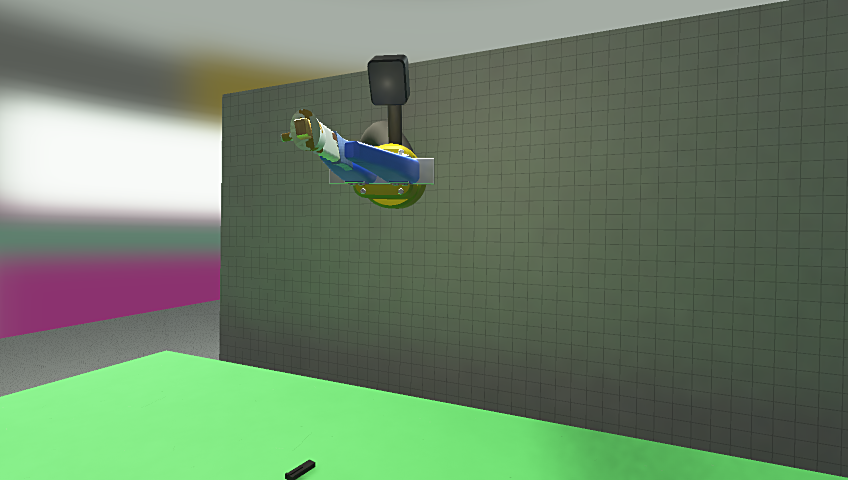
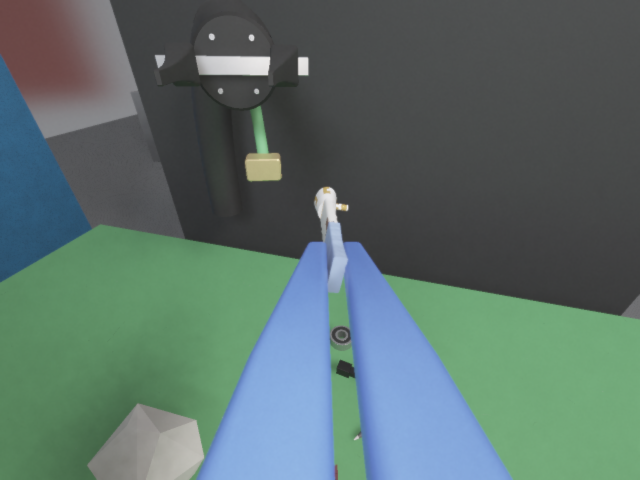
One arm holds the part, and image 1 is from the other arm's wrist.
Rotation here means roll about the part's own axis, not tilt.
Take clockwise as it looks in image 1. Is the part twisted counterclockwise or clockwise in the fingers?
Counterclockwise
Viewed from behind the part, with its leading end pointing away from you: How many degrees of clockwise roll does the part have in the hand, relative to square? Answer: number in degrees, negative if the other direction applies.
+10
